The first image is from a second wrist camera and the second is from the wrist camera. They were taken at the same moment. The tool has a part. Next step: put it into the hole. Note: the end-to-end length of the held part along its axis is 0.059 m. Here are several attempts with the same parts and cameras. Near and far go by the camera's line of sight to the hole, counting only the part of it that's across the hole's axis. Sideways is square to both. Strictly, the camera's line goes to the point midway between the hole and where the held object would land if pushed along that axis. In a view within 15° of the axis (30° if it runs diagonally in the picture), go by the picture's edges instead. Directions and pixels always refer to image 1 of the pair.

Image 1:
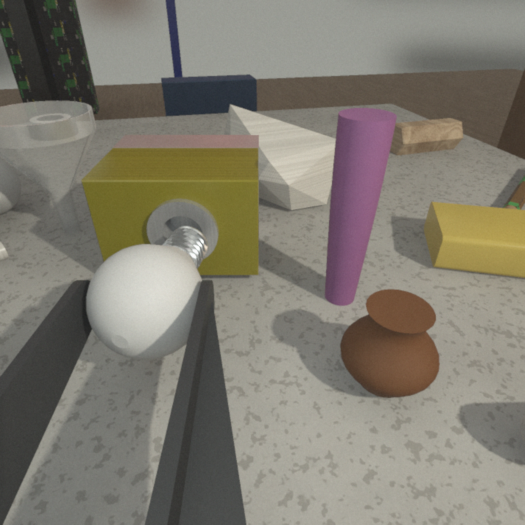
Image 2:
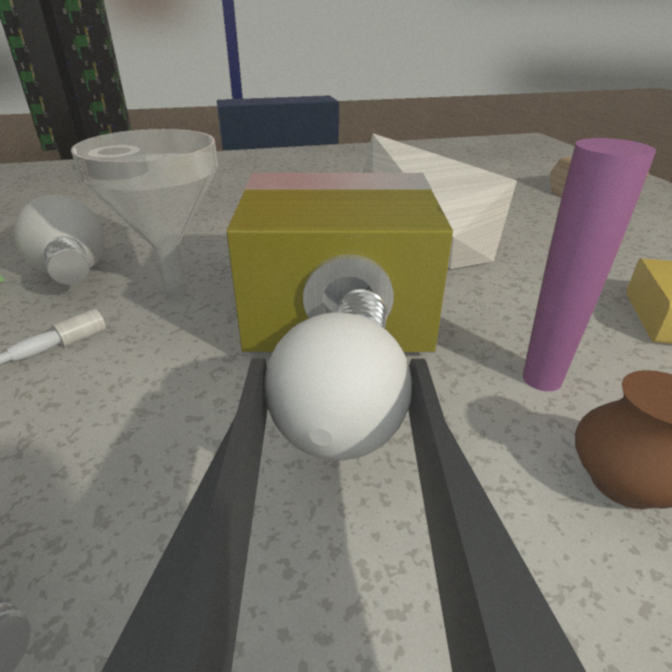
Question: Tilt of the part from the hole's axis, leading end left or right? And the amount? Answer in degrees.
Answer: 12° right
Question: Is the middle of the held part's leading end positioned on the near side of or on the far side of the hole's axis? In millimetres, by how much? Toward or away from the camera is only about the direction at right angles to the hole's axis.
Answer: 2 mm to the near side

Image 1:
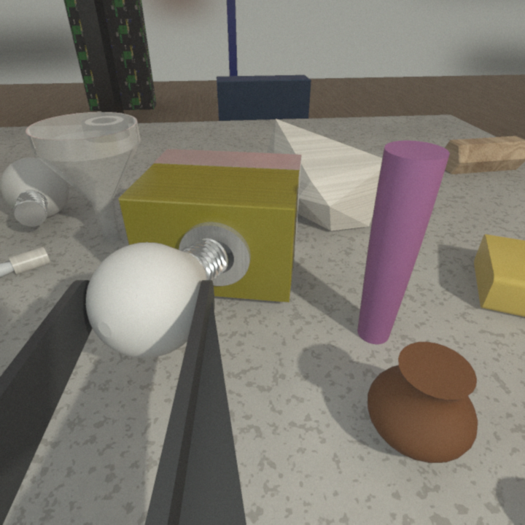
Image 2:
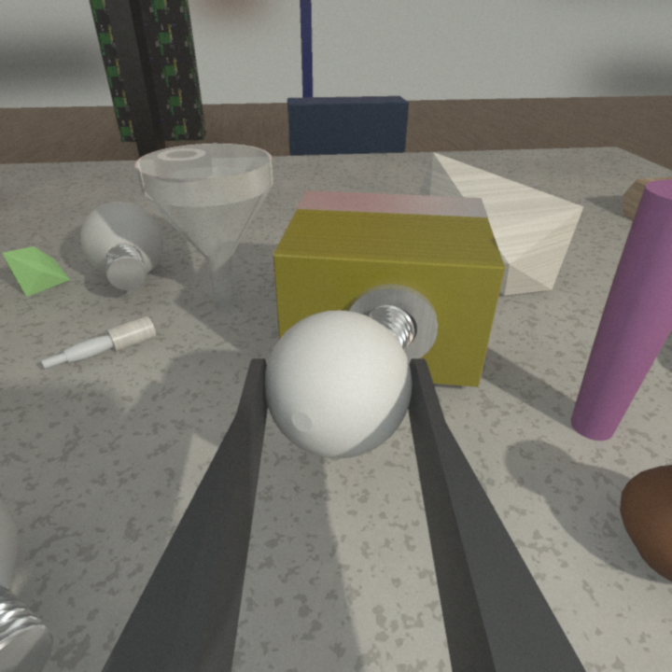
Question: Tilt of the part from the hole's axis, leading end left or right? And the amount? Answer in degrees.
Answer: 21° right
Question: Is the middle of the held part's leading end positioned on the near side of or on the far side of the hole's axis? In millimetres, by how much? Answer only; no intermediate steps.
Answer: 2 mm to the near side
